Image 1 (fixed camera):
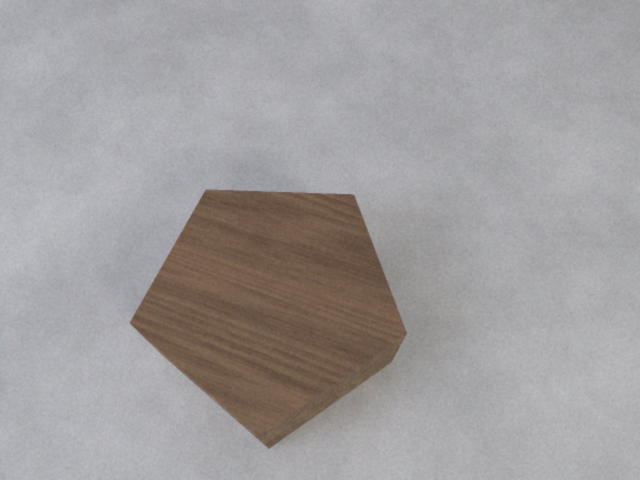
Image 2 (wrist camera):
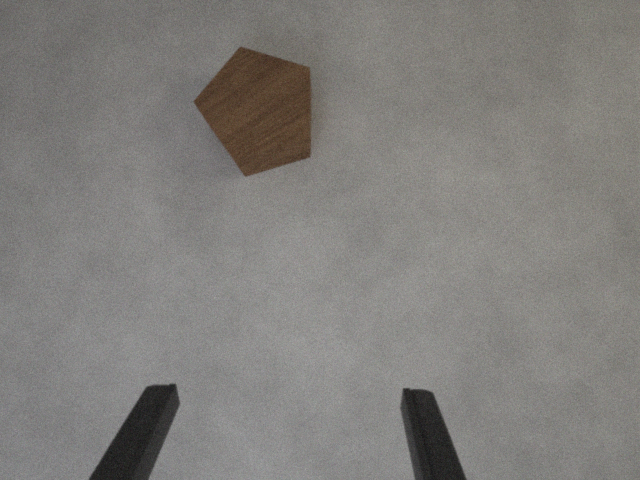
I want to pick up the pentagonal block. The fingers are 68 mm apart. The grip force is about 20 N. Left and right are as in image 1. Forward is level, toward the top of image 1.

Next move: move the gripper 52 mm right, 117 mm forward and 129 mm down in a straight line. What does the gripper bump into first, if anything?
Nothing
